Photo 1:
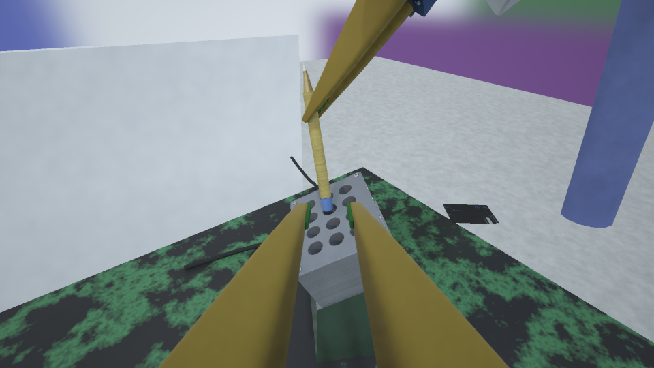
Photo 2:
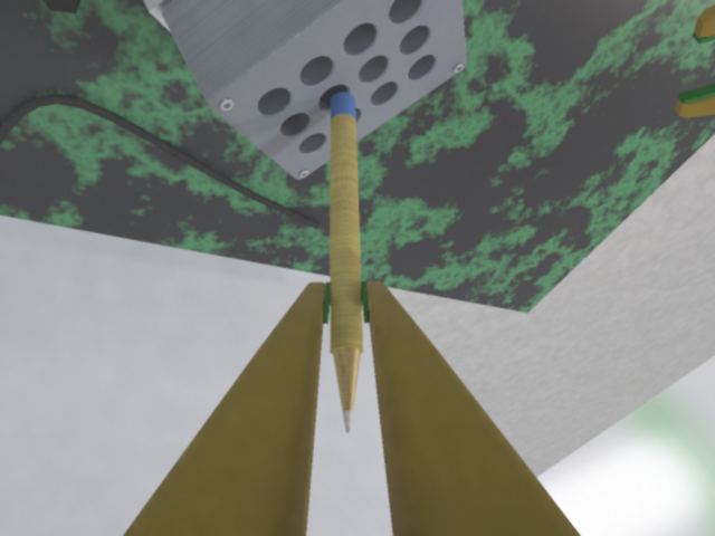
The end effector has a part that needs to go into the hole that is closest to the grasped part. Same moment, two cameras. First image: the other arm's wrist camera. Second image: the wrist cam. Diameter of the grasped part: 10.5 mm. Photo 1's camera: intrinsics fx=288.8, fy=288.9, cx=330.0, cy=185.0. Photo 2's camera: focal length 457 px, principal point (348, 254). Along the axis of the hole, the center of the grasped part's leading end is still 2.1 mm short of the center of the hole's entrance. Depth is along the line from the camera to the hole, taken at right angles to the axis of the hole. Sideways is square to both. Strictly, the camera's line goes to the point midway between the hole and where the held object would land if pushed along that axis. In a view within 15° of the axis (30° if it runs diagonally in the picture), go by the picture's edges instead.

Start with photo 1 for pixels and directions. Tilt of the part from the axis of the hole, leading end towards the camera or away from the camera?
towards
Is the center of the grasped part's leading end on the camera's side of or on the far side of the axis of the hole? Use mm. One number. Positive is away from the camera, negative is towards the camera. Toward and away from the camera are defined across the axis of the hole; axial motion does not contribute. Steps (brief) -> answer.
Photo 1: leading end at (327, 210), hole at (329, 209)
Photo 2: leading end at (342, 99), hole at (334, 98)
Let g be the gap along the axis, d the offset away from photo 1's camera, and s the offset to the right in photo 1
s ≈ -1.9 mm
In photo 1 it looks 0.1 mm out along the axis: 0.79 g + 0.62 d = 0.1
In photo 2 it looks 2.8 mm across the axis (right is positive): -0.98 d - 0.21 s = 2.8
Solving: g = 2.0 mm, d = -2.4 mm
Answer: -2.4
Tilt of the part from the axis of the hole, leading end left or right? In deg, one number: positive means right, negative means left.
-20
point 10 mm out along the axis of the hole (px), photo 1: (325, 202)
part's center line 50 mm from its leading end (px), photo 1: (319, 158)
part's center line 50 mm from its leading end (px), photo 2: (344, 196)
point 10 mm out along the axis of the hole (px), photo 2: (345, 115)
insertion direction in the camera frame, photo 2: [-0.47, -0.83, 0.30]
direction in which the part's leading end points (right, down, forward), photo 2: [-0.02, -0.88, 0.47]
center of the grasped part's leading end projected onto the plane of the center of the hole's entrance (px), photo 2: (340, 96)
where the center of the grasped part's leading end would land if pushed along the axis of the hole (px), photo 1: (328, 211)
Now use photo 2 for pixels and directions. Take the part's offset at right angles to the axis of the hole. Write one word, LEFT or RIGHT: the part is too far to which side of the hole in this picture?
RIGHT
